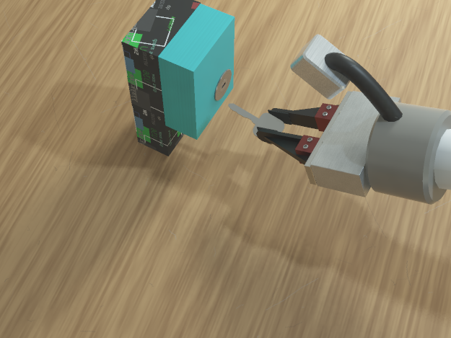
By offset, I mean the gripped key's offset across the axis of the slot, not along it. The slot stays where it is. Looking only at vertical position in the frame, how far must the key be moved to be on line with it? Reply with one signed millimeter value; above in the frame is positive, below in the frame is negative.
+14.4 mm
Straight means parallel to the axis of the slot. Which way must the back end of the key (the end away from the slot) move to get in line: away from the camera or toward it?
Toward it
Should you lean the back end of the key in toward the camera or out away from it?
toward
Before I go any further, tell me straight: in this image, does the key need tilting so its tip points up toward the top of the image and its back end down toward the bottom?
No
